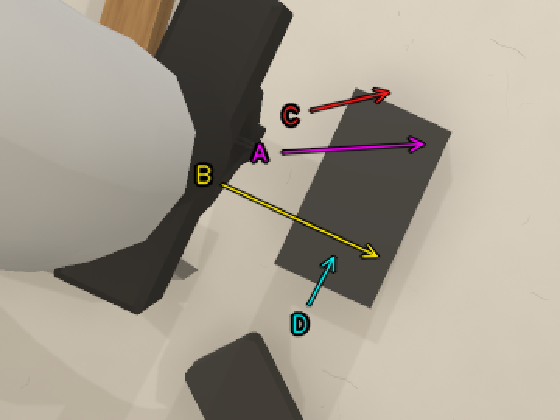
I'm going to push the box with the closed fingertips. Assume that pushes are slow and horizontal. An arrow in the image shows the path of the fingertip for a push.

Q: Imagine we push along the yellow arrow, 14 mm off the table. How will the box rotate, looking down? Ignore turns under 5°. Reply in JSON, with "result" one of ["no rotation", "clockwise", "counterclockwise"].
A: {"result": "counterclockwise"}
